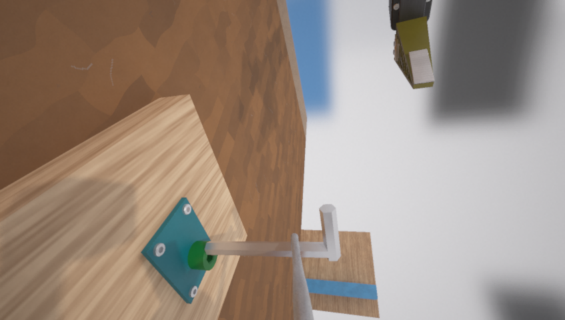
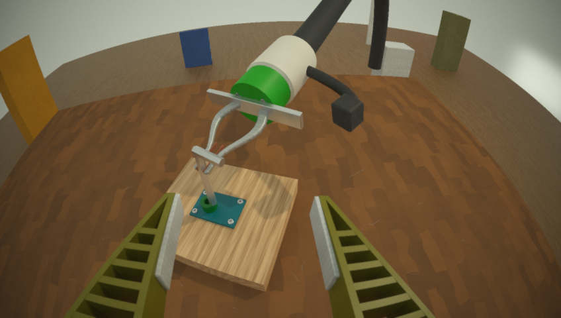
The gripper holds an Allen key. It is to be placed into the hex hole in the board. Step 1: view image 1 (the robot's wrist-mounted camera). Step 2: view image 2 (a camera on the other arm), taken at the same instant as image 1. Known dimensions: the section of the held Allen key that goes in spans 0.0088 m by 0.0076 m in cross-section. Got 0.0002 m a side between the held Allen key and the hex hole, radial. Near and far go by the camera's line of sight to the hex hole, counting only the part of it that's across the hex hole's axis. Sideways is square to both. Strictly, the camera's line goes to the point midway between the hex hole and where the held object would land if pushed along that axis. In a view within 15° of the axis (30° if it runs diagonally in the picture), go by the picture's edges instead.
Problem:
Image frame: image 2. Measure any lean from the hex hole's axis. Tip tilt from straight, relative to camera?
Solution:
3° away from the camera.

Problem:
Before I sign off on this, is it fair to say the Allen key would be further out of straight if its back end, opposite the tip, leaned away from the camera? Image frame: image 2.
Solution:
No

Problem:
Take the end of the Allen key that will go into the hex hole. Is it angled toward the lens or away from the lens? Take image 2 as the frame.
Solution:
Away from the lens

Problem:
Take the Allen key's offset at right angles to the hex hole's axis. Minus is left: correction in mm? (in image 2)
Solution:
-5.2 mm

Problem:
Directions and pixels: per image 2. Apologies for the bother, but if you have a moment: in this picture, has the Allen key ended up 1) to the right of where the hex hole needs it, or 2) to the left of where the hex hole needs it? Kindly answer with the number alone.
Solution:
1

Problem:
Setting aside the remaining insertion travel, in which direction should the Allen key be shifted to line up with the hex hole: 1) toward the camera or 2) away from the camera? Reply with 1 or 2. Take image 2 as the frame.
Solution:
2
